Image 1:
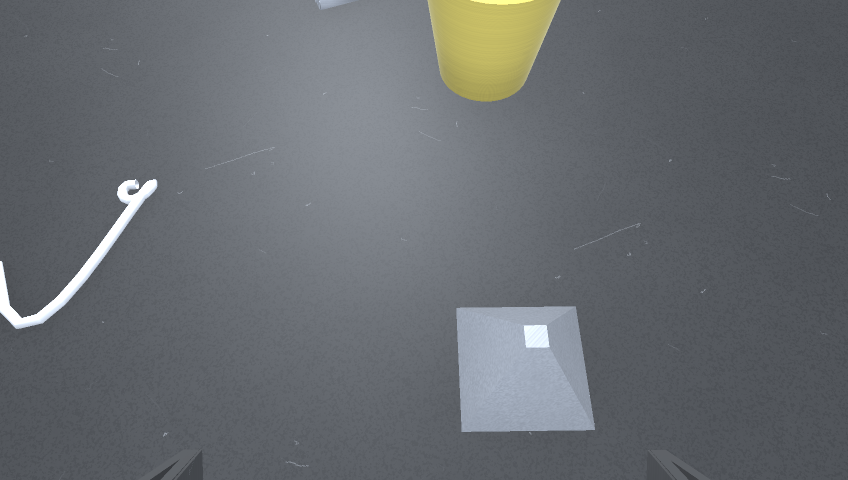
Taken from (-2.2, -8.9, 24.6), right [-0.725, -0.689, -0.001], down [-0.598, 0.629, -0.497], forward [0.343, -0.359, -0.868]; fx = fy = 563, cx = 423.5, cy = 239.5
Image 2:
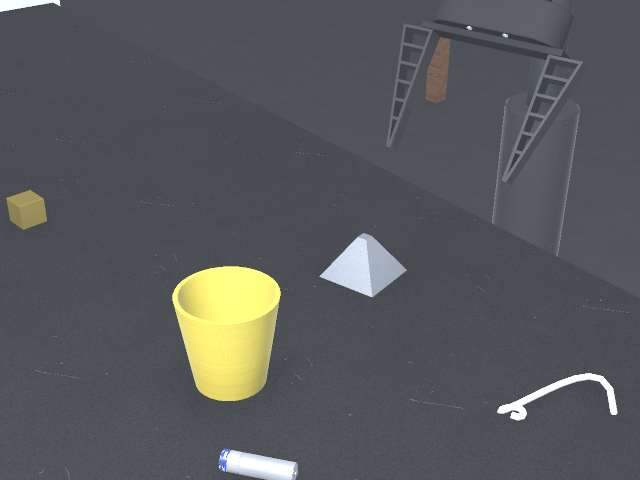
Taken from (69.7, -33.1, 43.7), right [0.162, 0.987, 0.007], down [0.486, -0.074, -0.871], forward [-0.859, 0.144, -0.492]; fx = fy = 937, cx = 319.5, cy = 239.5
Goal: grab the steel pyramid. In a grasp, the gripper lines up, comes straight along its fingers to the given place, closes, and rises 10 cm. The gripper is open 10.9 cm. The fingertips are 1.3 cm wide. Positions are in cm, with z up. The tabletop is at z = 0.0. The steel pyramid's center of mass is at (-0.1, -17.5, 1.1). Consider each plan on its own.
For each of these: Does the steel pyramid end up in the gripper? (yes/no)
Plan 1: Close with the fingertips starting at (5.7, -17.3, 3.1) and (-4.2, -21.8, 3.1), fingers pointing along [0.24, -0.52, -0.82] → no
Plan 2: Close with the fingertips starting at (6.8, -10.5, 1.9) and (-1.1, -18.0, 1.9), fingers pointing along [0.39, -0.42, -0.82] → no
